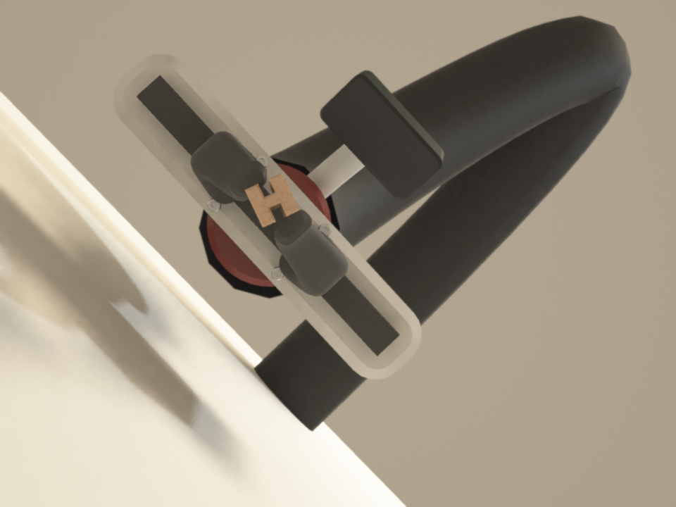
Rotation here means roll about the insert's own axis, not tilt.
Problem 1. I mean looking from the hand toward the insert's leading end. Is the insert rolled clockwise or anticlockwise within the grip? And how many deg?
anticlockwise, 17.3°
